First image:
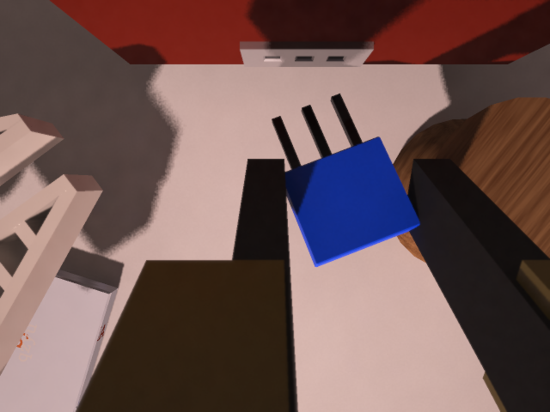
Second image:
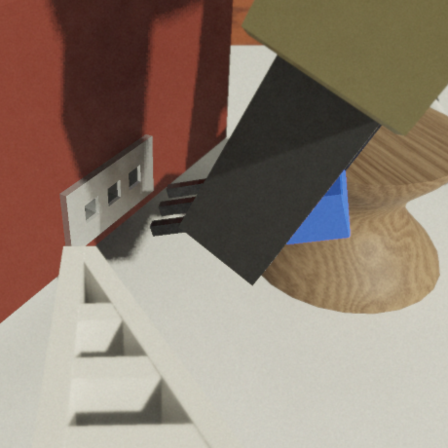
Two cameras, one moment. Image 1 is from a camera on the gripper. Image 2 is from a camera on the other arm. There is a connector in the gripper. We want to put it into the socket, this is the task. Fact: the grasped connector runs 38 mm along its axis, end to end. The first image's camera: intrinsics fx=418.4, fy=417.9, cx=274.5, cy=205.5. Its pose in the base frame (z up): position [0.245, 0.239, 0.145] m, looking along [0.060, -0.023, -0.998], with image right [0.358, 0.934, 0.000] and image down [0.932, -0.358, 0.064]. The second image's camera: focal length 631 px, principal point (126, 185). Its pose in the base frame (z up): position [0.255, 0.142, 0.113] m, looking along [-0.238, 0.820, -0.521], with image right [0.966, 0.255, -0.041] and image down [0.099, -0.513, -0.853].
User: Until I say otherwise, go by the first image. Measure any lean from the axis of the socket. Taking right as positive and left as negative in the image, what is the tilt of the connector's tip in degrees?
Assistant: -22°
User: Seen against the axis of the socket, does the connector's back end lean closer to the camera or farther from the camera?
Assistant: closer
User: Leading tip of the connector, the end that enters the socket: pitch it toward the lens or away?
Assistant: Toward the lens
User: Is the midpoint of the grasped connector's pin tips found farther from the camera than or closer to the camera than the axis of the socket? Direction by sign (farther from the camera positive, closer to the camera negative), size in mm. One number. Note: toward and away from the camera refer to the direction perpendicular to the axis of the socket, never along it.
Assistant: 0.2
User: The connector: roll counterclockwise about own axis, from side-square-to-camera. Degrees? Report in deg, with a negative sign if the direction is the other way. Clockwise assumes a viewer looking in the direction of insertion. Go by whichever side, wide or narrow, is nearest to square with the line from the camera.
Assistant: -11
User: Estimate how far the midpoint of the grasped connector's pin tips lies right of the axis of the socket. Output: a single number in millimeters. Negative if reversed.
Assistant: 0.4
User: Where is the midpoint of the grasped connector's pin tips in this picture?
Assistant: (305, 108)
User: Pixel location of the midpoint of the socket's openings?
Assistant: (304, 58)
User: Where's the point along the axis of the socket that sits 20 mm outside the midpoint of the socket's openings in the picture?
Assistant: (304, 139)
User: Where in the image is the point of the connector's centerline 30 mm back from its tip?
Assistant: (352, 216)
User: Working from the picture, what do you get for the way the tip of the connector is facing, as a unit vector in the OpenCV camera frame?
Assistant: [-0.36, -0.91, 0.22]
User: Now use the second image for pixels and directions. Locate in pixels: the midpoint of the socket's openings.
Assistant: (114, 193)
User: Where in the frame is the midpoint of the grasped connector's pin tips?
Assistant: (160, 209)
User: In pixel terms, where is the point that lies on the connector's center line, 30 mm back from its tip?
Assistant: (303, 188)
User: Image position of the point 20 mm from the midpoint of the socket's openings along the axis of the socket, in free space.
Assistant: (191, 220)
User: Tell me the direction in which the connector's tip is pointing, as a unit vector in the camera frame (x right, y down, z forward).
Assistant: [-0.92, 0.15, 0.36]
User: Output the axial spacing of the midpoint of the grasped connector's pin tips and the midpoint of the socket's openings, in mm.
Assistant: 12.2 mm
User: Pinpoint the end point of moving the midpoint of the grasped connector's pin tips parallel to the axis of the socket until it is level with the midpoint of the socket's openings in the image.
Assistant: (115, 192)
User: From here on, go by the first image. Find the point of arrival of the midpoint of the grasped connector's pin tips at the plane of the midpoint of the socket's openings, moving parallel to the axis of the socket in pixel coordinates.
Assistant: (306, 58)
